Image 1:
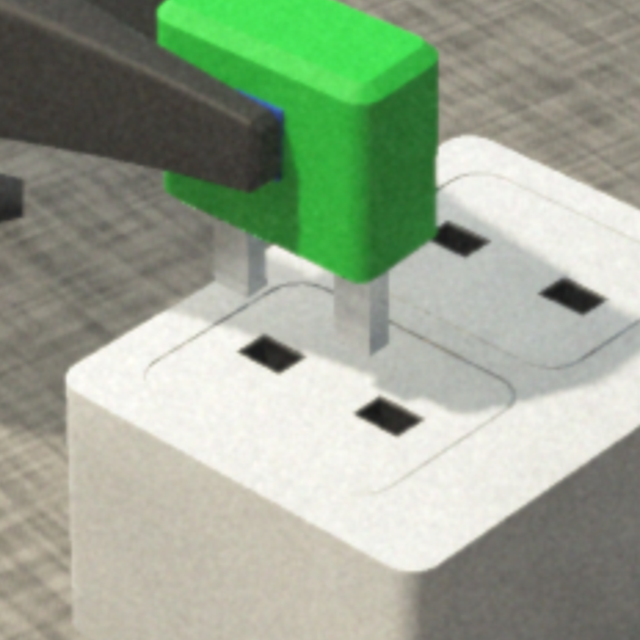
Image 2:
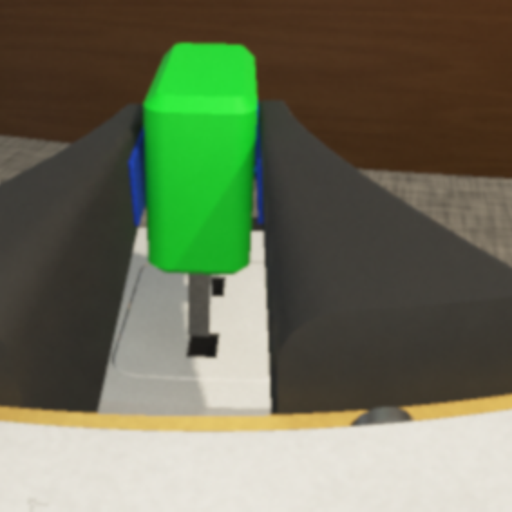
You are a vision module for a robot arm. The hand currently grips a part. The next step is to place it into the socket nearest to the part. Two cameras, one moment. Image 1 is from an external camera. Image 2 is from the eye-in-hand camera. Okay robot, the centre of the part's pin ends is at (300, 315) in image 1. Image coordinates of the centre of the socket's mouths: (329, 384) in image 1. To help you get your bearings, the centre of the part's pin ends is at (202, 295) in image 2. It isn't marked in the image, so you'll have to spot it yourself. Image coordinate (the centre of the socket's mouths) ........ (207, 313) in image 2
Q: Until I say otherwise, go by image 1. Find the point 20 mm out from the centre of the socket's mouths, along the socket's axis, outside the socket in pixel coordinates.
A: (331, 266)
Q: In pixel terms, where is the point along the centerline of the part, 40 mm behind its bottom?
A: (297, 72)
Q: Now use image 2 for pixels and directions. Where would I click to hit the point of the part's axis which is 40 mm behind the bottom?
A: (204, 110)
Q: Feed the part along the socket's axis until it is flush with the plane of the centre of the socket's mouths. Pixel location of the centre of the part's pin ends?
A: (203, 329)
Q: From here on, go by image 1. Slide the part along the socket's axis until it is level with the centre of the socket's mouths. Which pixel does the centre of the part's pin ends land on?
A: (299, 367)
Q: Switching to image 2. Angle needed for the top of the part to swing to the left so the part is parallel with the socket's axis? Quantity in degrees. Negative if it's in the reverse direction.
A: 2
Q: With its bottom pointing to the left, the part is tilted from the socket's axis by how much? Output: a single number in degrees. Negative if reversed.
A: 2
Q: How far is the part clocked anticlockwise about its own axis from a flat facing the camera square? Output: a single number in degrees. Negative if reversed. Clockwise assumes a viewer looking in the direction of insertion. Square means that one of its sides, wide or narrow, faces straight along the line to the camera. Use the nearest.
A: -3
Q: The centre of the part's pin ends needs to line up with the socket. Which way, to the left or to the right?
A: Right
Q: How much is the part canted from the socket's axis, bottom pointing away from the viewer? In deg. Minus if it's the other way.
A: 0
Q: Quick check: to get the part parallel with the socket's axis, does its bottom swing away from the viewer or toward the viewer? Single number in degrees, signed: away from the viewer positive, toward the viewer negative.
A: 0
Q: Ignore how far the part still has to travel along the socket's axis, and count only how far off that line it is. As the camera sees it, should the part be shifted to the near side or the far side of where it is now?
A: the far side
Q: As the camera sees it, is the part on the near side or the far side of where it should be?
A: the near side
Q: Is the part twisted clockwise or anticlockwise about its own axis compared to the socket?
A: Anticlockwise
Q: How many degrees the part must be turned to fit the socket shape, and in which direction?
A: 2° clockwise
